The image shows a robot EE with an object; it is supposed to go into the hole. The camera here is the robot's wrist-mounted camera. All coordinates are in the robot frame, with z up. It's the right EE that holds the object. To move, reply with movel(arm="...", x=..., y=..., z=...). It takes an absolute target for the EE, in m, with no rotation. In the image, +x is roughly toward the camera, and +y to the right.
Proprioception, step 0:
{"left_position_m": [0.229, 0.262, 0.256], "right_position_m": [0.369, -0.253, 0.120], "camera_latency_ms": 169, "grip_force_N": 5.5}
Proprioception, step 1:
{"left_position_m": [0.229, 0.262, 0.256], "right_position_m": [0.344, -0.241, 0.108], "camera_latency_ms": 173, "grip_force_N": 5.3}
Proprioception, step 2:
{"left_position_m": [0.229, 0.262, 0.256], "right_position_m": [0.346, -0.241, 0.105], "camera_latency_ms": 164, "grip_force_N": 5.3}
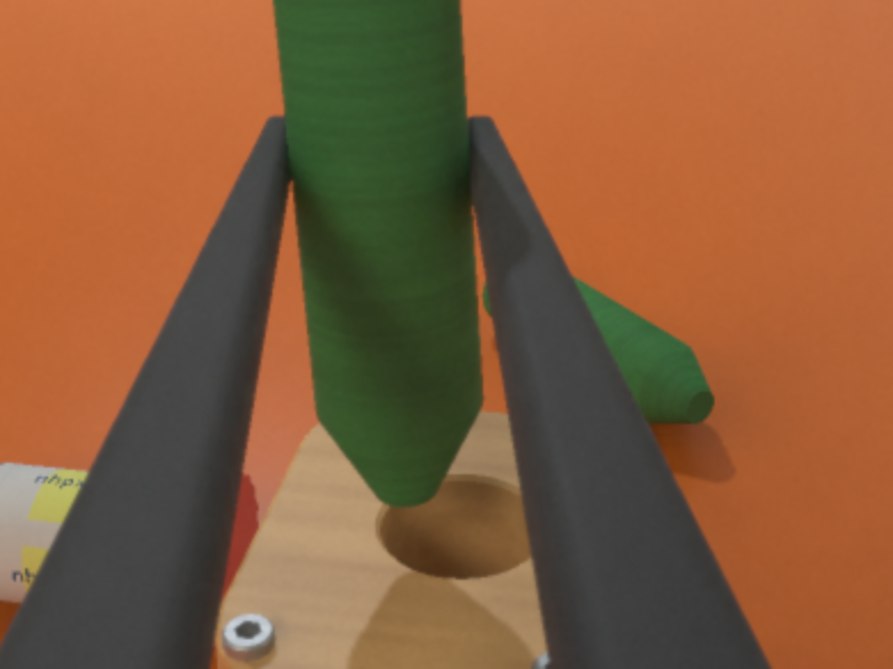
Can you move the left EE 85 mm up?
movel(arm="left", x=0.229, y=0.262, z=0.341)
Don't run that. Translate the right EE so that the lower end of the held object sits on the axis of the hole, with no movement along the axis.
movel(arm="right", x=0.342, y=-0.235, z=0.105)
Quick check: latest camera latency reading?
164 ms
